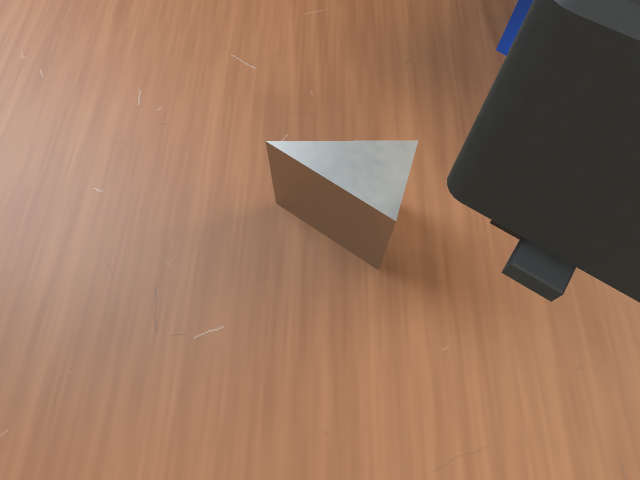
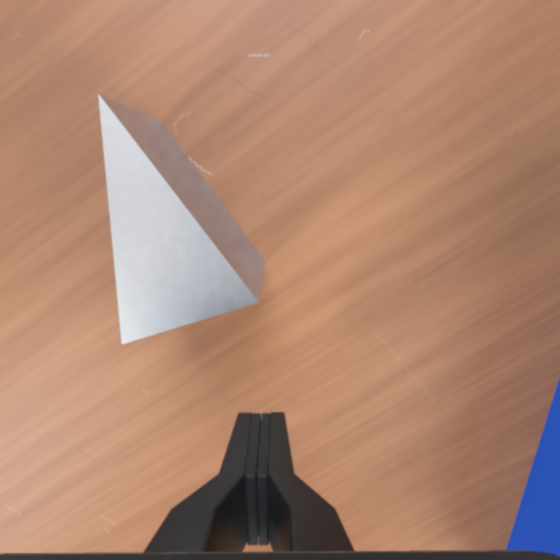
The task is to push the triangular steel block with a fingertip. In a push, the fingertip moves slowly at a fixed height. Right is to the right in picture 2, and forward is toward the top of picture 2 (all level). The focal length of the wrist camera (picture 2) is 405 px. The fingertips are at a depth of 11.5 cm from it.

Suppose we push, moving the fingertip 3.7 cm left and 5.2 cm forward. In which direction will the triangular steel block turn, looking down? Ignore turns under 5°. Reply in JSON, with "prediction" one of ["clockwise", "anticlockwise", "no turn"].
{"prediction": "clockwise"}

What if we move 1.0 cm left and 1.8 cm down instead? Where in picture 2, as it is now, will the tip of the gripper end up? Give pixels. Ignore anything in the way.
[232, 408]

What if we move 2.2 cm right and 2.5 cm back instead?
[334, 514]

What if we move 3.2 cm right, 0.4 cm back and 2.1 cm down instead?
[359, 413]
